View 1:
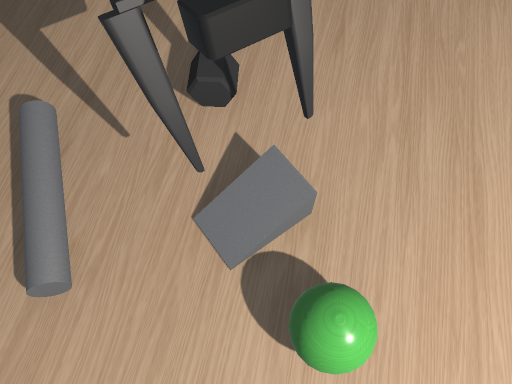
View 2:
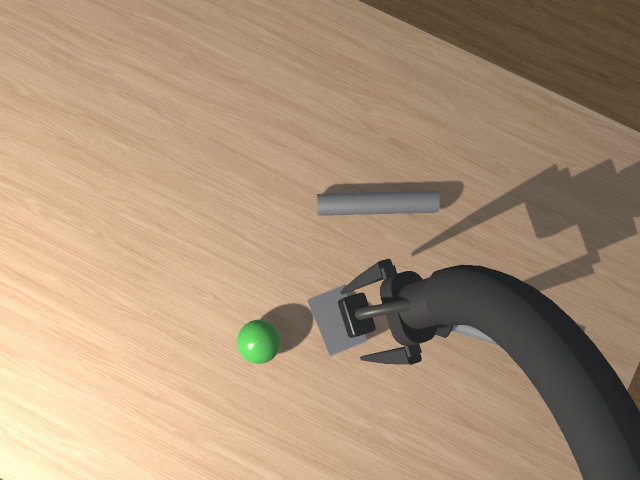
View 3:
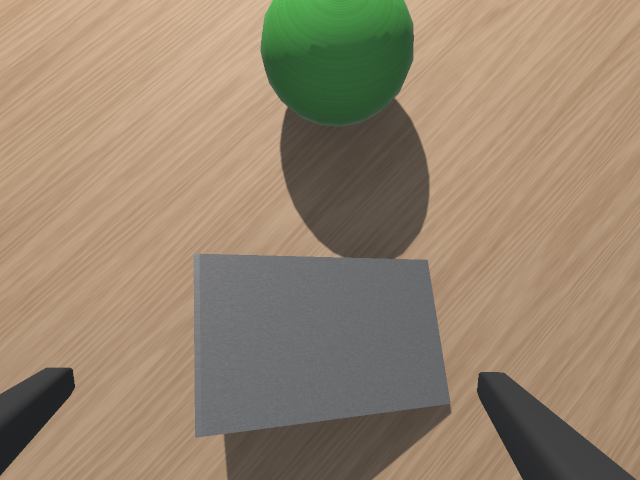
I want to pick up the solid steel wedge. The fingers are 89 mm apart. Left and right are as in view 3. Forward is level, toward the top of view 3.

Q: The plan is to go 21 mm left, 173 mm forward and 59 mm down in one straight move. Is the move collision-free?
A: No
